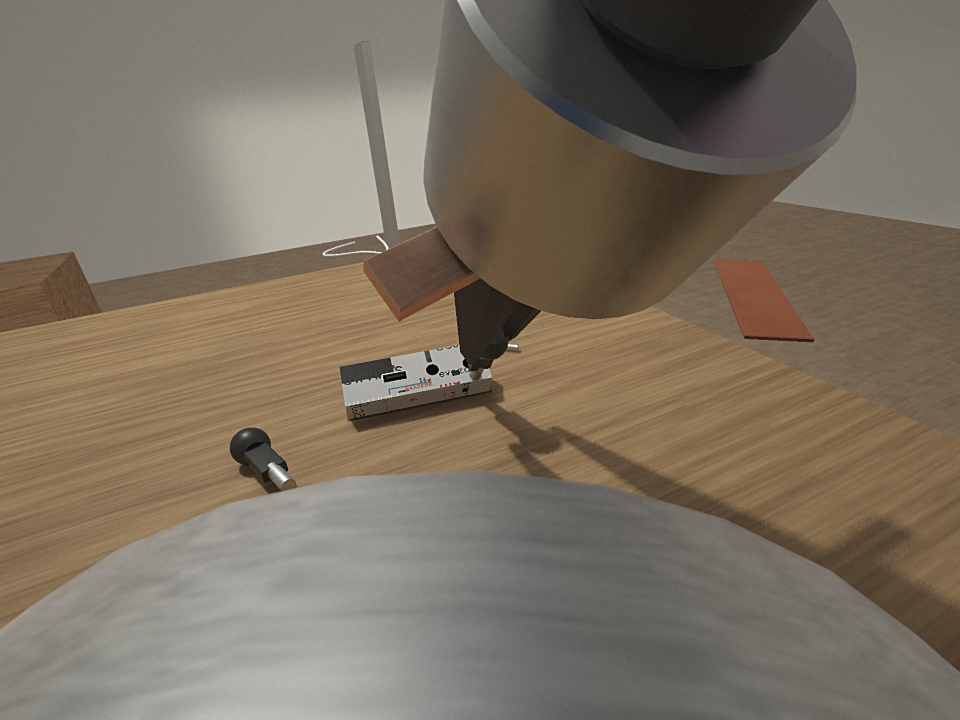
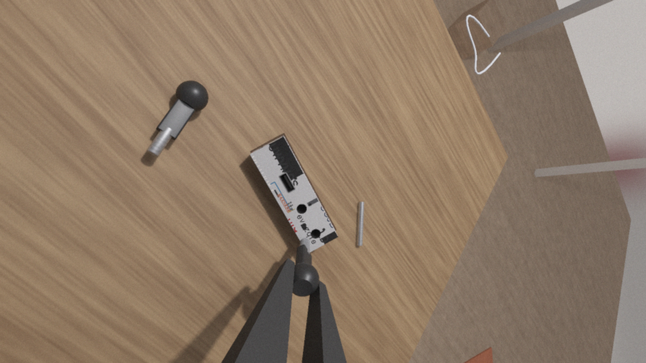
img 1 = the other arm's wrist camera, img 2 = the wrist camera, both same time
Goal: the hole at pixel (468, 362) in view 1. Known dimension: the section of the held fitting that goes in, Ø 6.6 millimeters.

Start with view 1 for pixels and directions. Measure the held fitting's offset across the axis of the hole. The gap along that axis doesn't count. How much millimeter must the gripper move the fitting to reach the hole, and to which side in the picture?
4.1 mm to the left
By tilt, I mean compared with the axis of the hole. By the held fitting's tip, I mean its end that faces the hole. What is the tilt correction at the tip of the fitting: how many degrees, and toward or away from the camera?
6° toward the camera
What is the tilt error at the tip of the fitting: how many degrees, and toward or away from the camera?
6° away from the camera
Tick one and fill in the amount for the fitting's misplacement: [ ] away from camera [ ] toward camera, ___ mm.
Toward camera, 8.0 mm
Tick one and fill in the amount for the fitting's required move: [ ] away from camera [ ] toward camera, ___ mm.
Away from camera, 8.0 mm
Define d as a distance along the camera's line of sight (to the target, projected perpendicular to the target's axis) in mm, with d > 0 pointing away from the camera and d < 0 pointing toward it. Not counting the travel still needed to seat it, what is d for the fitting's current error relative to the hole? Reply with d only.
-8.0
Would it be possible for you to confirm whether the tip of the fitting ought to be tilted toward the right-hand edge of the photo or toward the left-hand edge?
It ought to be tilted toward the right-hand edge.
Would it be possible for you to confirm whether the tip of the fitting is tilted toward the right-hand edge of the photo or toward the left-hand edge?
It is tilted toward the left-hand edge.
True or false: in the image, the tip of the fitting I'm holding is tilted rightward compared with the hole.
False
